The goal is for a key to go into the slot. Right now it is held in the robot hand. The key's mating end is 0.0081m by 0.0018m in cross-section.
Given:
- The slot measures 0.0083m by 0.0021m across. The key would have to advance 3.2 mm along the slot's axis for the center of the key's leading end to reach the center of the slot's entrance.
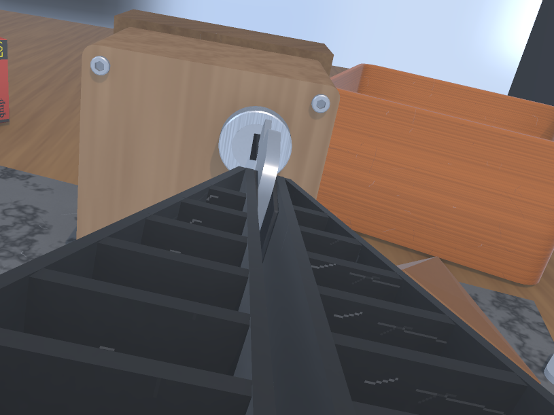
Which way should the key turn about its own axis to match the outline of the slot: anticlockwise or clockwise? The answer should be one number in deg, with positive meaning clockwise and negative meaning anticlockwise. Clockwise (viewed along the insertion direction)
-5
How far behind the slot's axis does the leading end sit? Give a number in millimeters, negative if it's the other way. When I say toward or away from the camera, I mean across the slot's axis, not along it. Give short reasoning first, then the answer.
Leading end at [265, 129], slot at [255, 147]
Gap along the axis ≈ 3.2 mm
Pushed straight in, it lands at [265, 126]
Its miss has a component of 21.0 px toward the viewer
Scale that way ≈ 3.26 px/mm
Offset = 21.0 / 3.26 = 6.4 mm
Answer: -6.4
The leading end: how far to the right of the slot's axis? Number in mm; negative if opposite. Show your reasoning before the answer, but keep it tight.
Leading end at [265, 129], slot at [255, 147]
Gap along the axis ≈ 3.2 mm
Pushed straight in, it lands at [265, 126]
Its miss has a component of 10.1 px to the right
Scale that way ≈ 3.38 px/mm
Offset = 10.1 / 3.38 = 3.0 mm
Answer: 3.0
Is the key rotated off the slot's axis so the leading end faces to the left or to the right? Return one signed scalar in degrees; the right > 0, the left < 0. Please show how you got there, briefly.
Leading end at [265, 129]
30 mm back along its center line: [260, 173]
If it were straight, that would be at [266, 164]
The difference has a component of 5.8 px to the left
At about 4.22 px/mm, that's 5.8 / 4.22 = 1.4 mm
Its tail end leans asin(1.4 / 30) = 3° that way, so its leading end points to the right
Answer: 3
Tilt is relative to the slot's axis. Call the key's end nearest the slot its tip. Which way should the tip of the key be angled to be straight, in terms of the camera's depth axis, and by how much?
Away from the camera, 4°
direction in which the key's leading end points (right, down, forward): [0.05, -0.48, 0.87]
